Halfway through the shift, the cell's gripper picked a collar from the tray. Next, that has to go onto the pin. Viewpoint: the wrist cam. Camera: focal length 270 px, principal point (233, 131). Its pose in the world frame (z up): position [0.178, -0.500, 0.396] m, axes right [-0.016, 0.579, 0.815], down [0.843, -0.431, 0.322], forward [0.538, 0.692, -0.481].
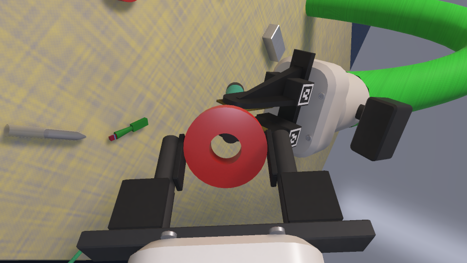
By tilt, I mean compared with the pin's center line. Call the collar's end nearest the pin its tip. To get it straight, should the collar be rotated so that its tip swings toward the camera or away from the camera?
Toward the camera
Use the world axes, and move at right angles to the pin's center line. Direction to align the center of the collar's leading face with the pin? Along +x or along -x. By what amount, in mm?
0 mm
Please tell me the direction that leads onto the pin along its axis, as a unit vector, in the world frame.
[0.20, 0.82, -0.54]
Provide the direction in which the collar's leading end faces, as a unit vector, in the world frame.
[0.34, 0.78, -0.53]
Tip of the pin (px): (230, 135)
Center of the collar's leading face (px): (226, 143)
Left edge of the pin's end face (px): (222, 134)
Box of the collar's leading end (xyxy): [187, 104, 265, 180]
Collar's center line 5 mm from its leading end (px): (225, 146)
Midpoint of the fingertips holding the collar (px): (225, 138)
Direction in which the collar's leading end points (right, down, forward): [0.01, -0.22, 0.97]
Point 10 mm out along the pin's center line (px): (229, 143)
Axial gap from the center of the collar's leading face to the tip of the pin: 11 mm
